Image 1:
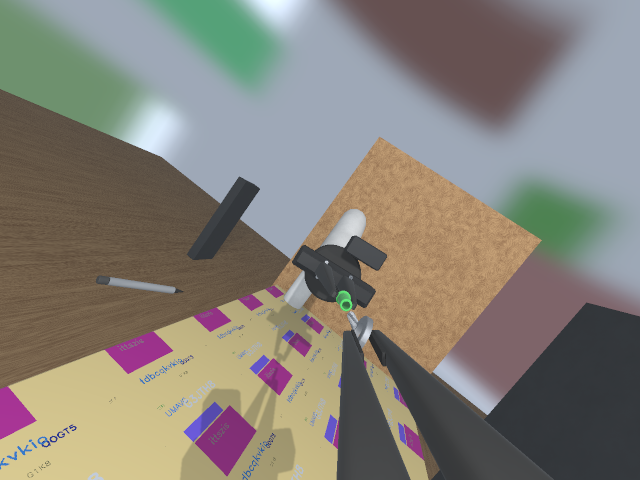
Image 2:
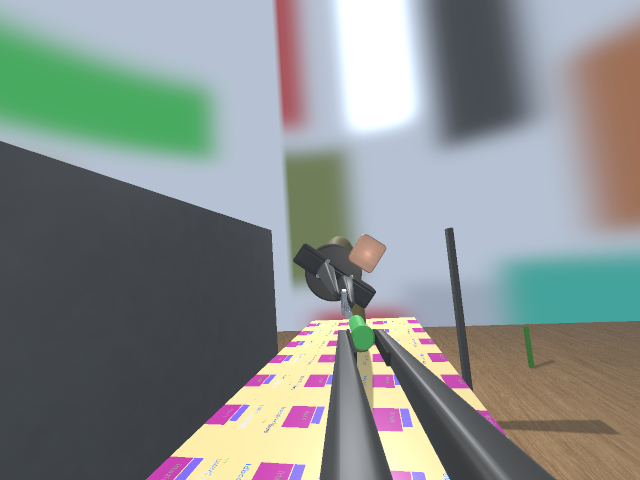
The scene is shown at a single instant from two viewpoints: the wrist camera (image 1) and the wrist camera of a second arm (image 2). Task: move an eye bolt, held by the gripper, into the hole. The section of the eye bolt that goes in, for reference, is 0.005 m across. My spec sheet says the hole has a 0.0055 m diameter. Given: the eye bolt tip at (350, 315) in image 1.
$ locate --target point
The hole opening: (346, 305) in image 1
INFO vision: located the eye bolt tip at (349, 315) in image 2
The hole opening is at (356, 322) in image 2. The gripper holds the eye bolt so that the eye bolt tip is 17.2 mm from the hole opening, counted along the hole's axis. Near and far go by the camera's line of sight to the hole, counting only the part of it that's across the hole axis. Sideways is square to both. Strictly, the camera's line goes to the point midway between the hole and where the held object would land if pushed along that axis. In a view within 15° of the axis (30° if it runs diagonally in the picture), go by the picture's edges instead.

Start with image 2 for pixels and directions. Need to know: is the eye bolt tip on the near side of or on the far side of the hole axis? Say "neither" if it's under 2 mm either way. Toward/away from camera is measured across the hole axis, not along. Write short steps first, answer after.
Image 2: tip at (349, 315), hole at (356, 322)
Image 1: tip at (350, 315), hole at (346, 305)
Let g be the gap along the axis, d the offset away from image 2's camera, and s the offset to the right in image 2
s ≈ -2.3 mm
In image 2 it looks 5.3 mm out along the axis: 0.32 g - 0.95 d - 0.02 s = 5.3
In image 1 it looks 6.6 mm out along the axis: 0.25 g + 0.22 d - 0.94 s = 6.6
Solving: g = 17.4 mm, d = 0.3 mm
Answer: neither

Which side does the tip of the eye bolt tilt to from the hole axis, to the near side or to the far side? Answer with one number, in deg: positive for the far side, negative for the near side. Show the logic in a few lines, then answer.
Tip at (349, 315)
30 mm back along its center line: (344, 303)
If it were straight, that would be at (344, 303)
The difference has a component of 0.3 px to the near side
At about 1.4 px/mm, that's 0.3 / 1.4 = 0.2 mm
Its back end leans asin(0.2 / 30) = 0° that way
Answer: 0
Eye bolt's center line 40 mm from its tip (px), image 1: (361, 338)
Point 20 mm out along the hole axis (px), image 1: (349, 313)
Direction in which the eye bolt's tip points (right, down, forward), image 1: [-0.01, 0.01, 1.00]
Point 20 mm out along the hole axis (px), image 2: (351, 312)
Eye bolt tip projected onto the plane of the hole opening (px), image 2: (352, 324)
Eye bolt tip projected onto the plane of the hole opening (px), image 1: (347, 308)
